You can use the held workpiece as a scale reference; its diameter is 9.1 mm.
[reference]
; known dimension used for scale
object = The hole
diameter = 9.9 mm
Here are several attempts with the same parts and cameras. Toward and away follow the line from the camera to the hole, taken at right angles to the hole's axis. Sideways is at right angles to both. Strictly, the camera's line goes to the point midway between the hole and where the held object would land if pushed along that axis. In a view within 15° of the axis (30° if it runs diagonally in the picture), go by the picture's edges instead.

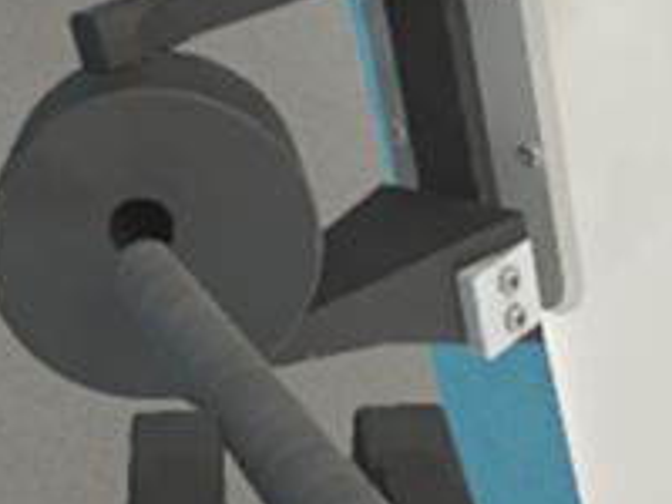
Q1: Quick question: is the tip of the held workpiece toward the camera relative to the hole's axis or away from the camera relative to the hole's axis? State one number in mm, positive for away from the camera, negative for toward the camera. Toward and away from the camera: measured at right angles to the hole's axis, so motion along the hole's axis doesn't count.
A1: 2.7

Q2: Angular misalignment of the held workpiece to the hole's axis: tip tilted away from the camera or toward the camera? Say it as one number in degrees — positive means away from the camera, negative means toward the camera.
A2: 2

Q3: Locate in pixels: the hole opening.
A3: (141, 229)

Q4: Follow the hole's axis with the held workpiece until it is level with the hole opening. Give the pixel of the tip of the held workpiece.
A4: (142, 245)

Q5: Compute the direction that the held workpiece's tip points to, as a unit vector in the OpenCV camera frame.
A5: [-0.36, -0.26, 0.89]

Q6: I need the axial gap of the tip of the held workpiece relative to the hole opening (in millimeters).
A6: 7.3

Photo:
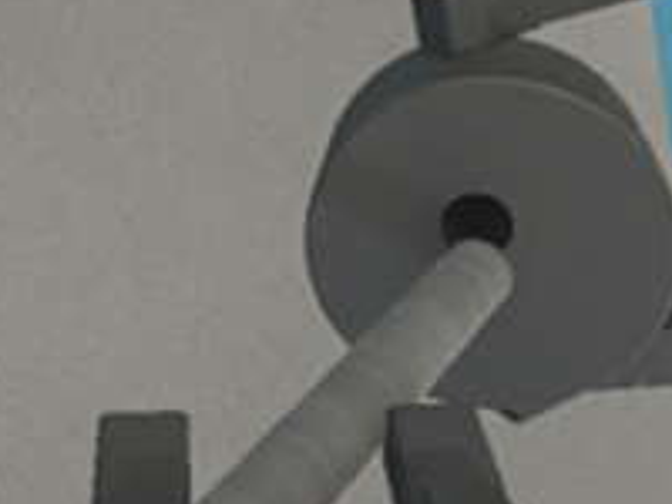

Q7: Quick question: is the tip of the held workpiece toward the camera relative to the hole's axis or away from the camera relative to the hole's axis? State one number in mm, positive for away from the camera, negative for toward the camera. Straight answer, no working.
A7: 4.8

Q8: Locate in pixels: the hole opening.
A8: (476, 226)

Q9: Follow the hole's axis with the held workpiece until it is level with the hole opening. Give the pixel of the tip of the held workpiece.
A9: (480, 258)

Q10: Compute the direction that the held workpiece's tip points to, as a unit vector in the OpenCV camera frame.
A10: [0.58, -0.28, 0.76]

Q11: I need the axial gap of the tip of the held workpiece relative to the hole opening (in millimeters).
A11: 3.1

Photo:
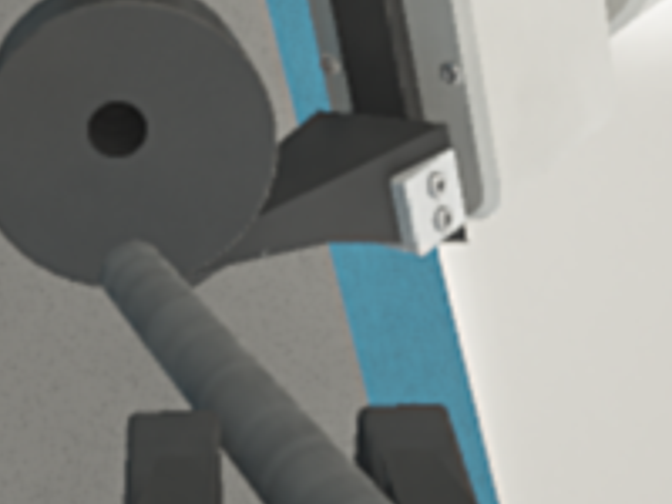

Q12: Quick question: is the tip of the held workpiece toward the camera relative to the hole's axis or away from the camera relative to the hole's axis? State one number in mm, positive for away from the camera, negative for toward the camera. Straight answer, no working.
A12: 11.0

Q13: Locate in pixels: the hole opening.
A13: (117, 129)

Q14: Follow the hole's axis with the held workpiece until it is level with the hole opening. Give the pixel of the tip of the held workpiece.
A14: (120, 193)

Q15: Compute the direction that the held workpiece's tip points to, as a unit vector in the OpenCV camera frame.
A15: [-0.40, -0.26, 0.88]

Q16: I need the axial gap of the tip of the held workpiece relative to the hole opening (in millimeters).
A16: 27.9

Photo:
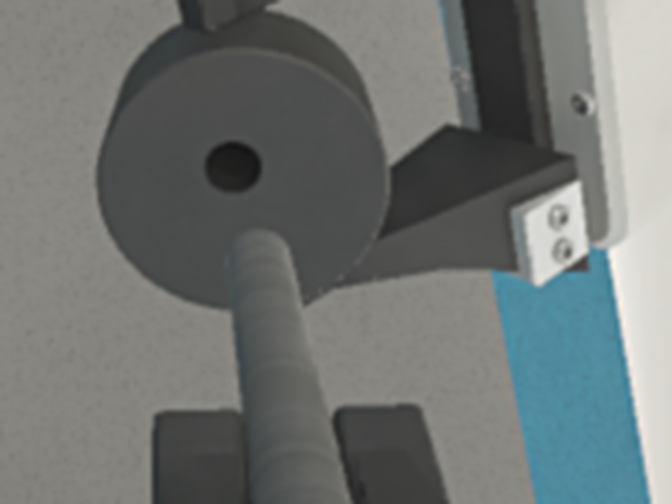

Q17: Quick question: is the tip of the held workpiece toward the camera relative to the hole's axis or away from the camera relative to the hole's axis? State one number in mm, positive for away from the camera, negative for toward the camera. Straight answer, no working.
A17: -0.3

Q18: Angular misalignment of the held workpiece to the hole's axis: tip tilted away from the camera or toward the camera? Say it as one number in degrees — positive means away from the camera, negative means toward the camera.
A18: 5

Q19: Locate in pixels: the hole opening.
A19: (233, 167)

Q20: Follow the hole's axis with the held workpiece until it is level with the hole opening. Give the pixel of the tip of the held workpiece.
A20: (255, 166)

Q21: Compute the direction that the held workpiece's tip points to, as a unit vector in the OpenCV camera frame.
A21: [-0.02, -0.29, 0.96]

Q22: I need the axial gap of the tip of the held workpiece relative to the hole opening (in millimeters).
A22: 29.3

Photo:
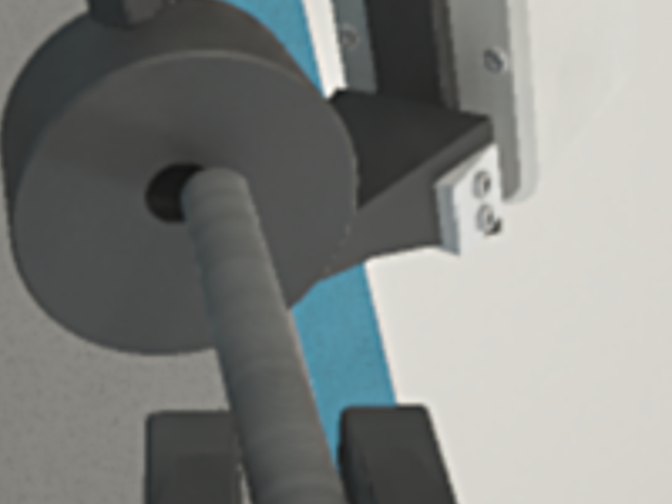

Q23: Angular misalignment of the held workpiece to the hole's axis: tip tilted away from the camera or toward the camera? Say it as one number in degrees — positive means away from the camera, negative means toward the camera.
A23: -5

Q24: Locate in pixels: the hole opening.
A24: (179, 193)

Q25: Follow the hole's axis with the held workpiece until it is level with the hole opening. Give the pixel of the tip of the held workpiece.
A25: (209, 182)

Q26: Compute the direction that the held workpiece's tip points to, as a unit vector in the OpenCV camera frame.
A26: [-0.15, -0.54, 0.83]

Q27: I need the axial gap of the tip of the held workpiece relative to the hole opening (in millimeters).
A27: 2.2

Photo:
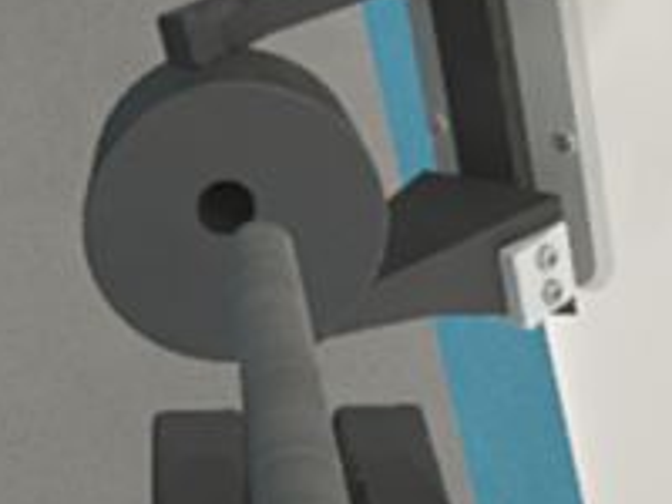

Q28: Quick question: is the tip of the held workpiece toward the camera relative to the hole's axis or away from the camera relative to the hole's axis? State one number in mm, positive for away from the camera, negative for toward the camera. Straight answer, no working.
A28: -2.5

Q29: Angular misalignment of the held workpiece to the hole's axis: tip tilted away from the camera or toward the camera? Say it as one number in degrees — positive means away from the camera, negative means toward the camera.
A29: -2

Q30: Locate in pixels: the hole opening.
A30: (226, 208)

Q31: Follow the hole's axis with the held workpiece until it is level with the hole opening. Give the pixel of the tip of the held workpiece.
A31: (249, 190)

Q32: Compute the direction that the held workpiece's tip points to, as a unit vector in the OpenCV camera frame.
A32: [-0.01, -0.33, 0.94]

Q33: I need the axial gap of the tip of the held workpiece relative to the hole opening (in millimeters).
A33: 21.1

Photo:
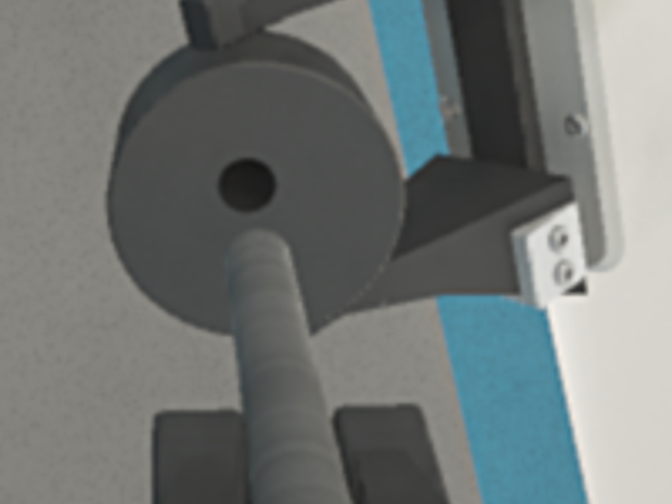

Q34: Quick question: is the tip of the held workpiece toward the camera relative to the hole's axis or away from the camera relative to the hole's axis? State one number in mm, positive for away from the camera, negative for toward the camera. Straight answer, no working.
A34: 0.1

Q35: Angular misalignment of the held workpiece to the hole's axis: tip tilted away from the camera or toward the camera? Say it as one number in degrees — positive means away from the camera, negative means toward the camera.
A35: 0

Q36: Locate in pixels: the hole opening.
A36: (247, 185)

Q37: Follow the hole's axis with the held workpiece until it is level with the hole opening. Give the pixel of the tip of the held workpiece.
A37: (245, 186)

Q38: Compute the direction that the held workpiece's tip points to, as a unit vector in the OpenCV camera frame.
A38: [-0.02, -0.29, 0.96]

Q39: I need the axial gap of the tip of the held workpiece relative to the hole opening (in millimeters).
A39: 25.9

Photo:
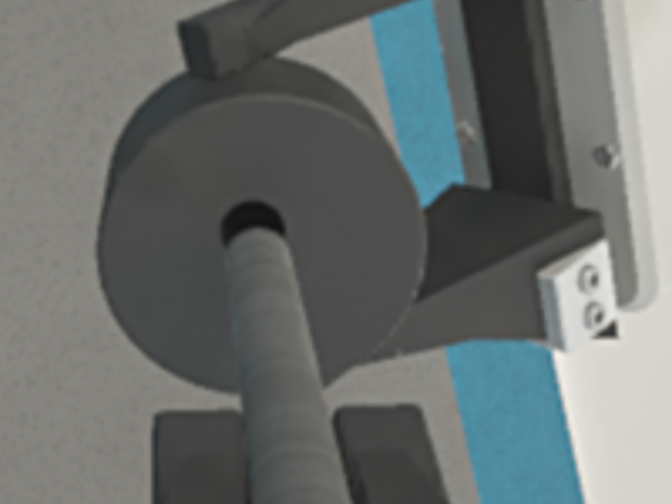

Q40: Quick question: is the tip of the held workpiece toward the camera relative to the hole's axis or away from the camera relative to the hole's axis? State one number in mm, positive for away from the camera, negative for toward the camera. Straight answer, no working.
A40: 0.0

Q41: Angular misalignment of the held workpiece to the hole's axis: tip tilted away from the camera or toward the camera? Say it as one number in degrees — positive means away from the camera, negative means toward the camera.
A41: 0

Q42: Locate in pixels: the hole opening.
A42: (252, 230)

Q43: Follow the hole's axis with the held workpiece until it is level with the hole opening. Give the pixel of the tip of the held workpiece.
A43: (252, 230)

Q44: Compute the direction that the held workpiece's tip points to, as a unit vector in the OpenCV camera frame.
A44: [-0.02, -0.29, 0.96]

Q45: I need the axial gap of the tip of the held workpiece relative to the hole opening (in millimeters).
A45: 8.4
